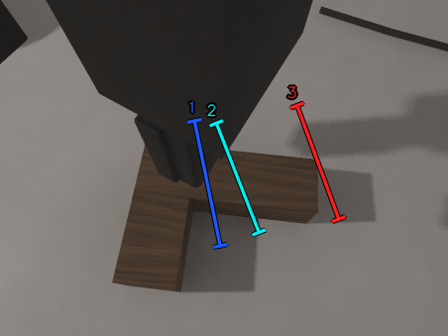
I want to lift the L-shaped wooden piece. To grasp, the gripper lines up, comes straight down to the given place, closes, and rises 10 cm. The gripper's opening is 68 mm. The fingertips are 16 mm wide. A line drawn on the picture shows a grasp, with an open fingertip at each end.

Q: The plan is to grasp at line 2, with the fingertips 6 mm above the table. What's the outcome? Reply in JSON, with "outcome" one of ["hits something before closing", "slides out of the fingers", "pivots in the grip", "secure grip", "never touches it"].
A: {"outcome": "secure grip"}
